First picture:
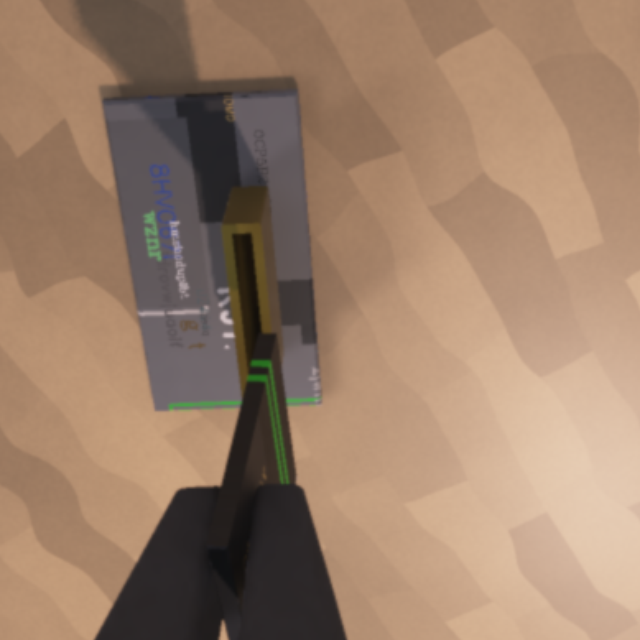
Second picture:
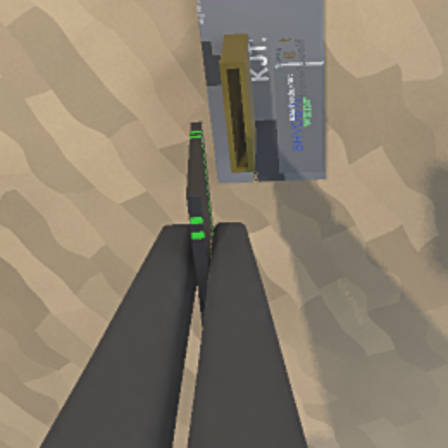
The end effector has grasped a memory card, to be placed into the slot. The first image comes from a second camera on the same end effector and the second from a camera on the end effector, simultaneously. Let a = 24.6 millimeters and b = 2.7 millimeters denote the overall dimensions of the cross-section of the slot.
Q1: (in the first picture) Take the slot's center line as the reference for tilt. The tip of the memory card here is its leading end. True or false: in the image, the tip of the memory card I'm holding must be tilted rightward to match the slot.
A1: False
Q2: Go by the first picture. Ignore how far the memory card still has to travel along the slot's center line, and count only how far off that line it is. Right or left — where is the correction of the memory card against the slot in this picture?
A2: Left
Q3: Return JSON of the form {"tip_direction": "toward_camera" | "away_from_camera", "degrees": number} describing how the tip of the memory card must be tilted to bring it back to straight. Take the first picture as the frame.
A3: {"tip_direction": "away_from_camera", "degrees": 13}
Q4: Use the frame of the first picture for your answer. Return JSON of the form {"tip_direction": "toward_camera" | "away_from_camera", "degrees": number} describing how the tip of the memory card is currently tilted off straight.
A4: {"tip_direction": "toward_camera", "degrees": 13}
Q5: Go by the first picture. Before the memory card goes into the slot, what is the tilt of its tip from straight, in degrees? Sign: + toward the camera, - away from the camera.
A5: +13°
